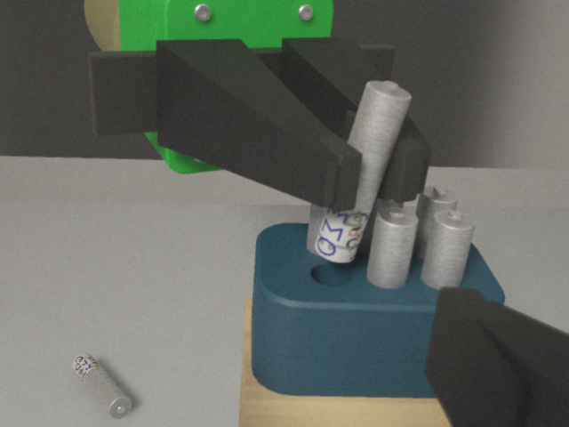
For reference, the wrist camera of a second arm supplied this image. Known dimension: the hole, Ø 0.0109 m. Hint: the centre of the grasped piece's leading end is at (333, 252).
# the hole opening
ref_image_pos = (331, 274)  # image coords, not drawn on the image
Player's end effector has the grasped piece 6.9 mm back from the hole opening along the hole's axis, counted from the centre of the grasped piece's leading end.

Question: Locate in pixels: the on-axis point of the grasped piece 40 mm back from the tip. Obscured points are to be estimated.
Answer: (383, 105)

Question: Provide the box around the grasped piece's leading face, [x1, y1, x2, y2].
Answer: [315, 241, 352, 263]

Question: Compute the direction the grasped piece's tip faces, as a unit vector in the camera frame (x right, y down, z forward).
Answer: [-0.25, 0.85, 0.46]

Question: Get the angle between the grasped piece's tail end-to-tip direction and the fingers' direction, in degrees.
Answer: 95 degrees

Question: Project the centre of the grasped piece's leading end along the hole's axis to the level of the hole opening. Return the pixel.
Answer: (331, 274)

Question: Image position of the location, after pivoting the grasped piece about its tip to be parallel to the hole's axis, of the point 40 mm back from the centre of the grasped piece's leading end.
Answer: (353, 99)

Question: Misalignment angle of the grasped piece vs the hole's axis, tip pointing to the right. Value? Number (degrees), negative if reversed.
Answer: -10
